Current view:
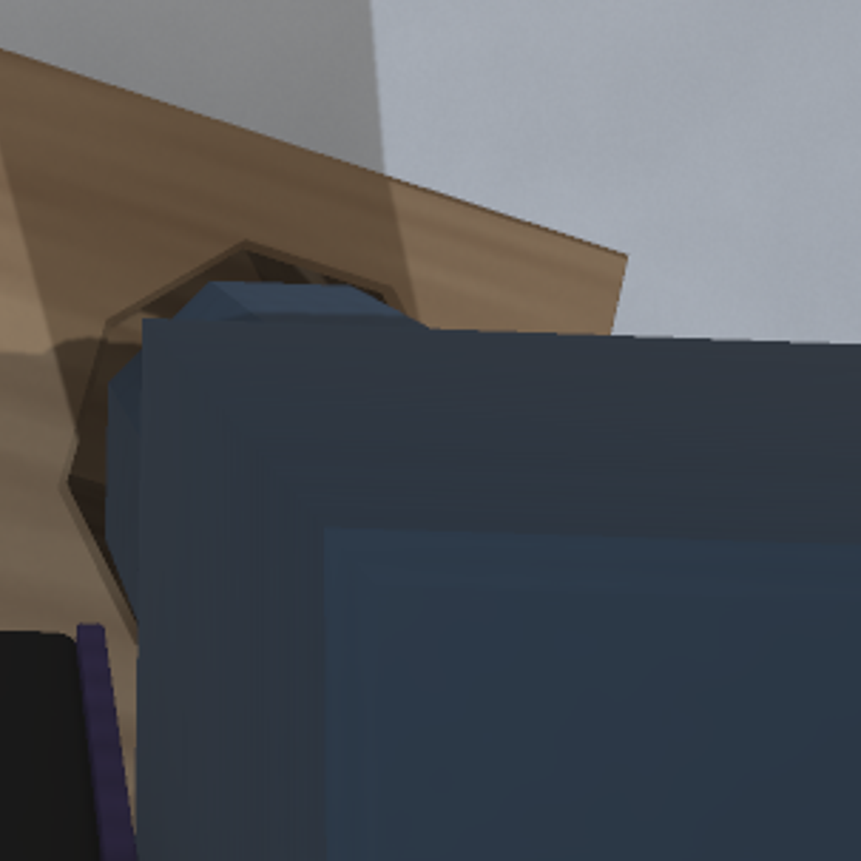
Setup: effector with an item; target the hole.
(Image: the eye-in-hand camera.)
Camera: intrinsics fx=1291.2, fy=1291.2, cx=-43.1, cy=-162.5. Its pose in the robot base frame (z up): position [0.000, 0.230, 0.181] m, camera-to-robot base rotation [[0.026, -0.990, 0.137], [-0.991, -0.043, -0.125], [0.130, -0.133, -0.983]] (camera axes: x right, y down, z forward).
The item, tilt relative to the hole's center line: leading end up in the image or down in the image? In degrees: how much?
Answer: 2° down
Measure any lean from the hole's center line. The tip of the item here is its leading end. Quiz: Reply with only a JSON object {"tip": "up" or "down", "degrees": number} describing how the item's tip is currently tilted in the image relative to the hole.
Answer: {"tip": "down", "degrees": 2}
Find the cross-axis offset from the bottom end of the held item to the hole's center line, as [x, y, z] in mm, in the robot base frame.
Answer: [-0.4, 0.3, 0.0]
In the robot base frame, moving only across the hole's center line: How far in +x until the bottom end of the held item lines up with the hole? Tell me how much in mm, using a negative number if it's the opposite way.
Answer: -0.4
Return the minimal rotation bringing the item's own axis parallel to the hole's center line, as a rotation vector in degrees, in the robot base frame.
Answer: [6, -2, 0]
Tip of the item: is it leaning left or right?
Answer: Right.
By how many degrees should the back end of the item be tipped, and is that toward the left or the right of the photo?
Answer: 6°, toward the right.
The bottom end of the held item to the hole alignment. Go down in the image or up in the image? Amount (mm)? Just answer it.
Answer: 0.4 mm down
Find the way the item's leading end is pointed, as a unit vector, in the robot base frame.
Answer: [-0.03, -0.10, -0.99]
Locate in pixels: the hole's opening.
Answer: (267, 460)
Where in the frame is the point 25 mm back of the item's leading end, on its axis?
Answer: (369, 564)
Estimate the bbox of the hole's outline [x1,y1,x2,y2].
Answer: [76, 258, 452, 671]
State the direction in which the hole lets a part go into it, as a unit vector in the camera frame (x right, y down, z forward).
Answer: [-0.13, 0.13, 0.98]
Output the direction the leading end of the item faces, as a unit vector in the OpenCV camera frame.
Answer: [-0.03, 0.17, 0.99]
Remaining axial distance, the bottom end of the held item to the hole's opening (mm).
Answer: 1.9 mm
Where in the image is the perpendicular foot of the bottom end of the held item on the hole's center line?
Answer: (275, 466)
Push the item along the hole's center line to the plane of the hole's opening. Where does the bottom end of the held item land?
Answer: (270, 455)
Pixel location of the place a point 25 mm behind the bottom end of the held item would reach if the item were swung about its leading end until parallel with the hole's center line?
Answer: (401, 575)
